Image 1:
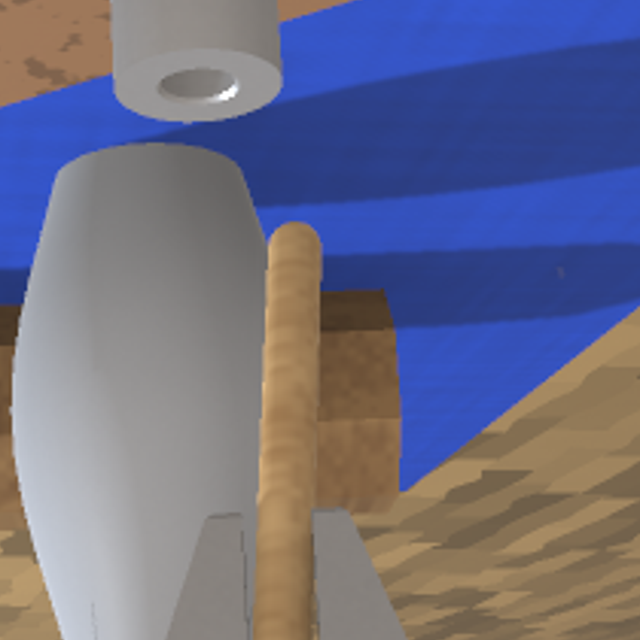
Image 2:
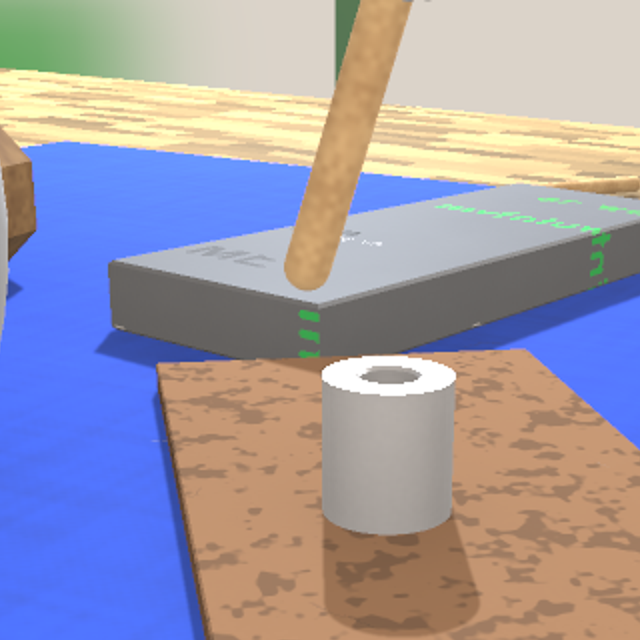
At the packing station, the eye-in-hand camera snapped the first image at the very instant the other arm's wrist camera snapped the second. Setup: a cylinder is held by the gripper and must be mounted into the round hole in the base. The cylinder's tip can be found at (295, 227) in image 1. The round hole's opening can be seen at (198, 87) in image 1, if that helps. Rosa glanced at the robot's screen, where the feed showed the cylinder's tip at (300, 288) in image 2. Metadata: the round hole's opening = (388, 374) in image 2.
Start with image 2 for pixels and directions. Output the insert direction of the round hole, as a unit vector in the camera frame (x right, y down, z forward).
[-0.04, 0.93, 0.36]
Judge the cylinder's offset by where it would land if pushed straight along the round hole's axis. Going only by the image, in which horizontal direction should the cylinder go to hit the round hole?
Rightward
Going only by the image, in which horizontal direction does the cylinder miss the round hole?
Leftward
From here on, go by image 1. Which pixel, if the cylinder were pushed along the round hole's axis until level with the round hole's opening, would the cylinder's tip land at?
(288, 116)
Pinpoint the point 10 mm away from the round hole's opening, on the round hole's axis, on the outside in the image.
(204, 199)
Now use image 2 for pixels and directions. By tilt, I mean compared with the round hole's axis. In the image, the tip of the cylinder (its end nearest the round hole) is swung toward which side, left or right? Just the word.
left
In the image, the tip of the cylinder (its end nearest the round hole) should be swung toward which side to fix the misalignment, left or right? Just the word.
right
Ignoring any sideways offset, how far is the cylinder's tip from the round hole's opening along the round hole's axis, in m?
0.0102 m
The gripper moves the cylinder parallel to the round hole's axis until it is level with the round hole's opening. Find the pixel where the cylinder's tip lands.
(302, 388)
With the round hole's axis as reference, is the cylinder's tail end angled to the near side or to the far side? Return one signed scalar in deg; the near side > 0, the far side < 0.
0
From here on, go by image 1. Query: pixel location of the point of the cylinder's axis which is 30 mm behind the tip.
(285, 537)
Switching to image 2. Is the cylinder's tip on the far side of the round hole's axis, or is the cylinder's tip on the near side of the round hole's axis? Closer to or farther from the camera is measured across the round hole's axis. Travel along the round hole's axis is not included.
near side
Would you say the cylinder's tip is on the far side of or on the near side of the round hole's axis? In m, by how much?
near side, 0.0052 m
